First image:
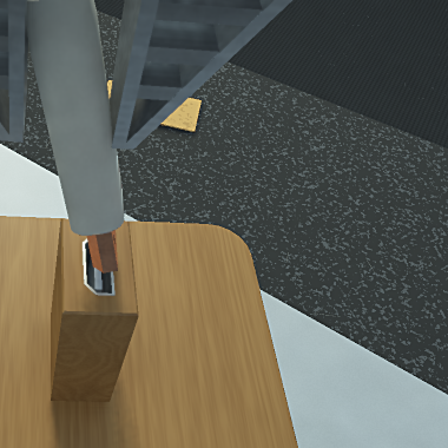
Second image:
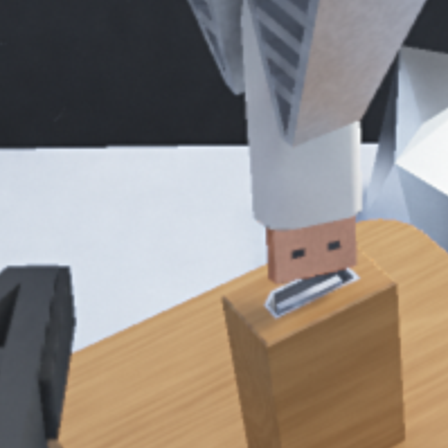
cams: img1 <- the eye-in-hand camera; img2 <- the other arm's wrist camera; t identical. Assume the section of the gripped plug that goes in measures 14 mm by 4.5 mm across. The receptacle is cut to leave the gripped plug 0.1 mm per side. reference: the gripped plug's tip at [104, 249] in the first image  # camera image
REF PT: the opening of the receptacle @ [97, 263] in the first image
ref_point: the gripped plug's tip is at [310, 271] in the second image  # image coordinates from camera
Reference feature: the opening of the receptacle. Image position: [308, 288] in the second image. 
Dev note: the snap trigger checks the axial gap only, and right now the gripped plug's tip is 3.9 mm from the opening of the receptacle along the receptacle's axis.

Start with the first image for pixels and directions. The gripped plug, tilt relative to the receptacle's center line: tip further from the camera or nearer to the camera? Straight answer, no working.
Nearer
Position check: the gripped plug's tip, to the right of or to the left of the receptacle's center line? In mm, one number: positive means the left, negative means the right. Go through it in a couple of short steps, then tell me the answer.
Tip at [104, 249], receptacle at [97, 263]
Gap along the axis ≈ 3.9 mm
Pushed straight in, it lands at [102, 263]
Its miss has a component of 4.0 px to the right
Scale that way ≈ 5.16 px/mm
Offset = 4.0 / 5.16 = 0.8 mm
Final answer: -0.8
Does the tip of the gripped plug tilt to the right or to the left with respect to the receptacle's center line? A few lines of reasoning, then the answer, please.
Tip at [104, 249]
30 mm back along its center line: [75, 91]
If it were straight, that would be at [134, 110]
The difference has a component of 62.6 px to the left
At about 6.79 px/mm, that's 62.6 / 6.79 = 9.2 mm
Its rear end leans asin(9.2 / 30) = 18° that way, so its tip points to the right
Final answer: Right
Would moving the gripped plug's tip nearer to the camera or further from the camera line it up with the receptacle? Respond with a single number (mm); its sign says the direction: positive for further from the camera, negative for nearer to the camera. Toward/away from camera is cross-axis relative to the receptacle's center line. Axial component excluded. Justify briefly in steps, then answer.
The first image: tip at [104, 249], receptacle at [97, 263]
The second image: tip at [310, 271], receptacle at [308, 288]
Let g be the gap along the axis, d the offset away from the first image's camera, and s the offset to the right in the first image
s ≈ 0.8 mm
In the first image it looks 2.8 mm out along the axis: 0.65 g + 0.76 d = 2.8
In the second image it looks 0.5 mm across the axis (right is positive): 0.96 d + 0.27 s = 0.5
Solving: g = 4.0 mm, d = 0.3 mm
Final answer: -0.3
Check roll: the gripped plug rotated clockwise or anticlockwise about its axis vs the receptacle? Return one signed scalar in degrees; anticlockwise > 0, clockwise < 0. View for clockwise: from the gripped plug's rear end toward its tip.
-2
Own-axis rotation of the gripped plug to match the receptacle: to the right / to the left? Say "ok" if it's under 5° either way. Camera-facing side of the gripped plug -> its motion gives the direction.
ok
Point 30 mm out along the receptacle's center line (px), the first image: [124, 134]
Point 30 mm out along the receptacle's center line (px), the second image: [290, 128]
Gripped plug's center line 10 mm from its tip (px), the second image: [307, 209]
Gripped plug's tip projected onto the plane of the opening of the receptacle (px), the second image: [312, 290]
